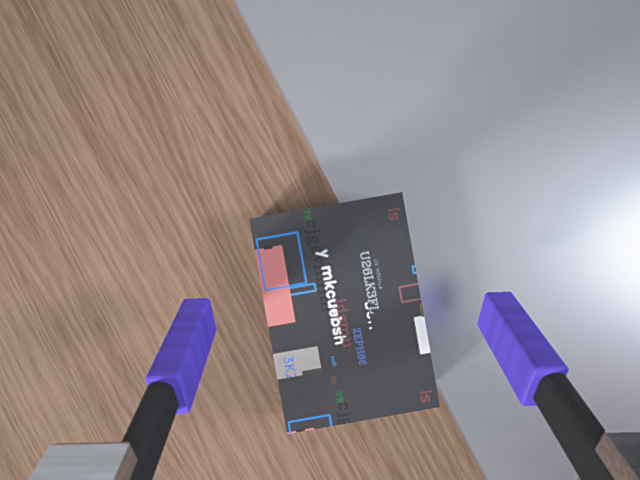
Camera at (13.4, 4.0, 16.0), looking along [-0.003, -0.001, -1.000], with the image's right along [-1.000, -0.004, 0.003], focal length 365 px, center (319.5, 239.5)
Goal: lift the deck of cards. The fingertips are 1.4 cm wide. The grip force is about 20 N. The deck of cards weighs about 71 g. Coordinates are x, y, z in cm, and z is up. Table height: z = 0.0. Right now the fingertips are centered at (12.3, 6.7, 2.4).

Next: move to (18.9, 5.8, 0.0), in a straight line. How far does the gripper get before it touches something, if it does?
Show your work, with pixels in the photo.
Path of the gripper's tip: (347, 311) to (192, 281)
Height above the table: 2.4 cm to 0.0 cm
After 2.1 cm, a finger hits the deck of cards at (424, 320).
Answer: About 2.1 cm
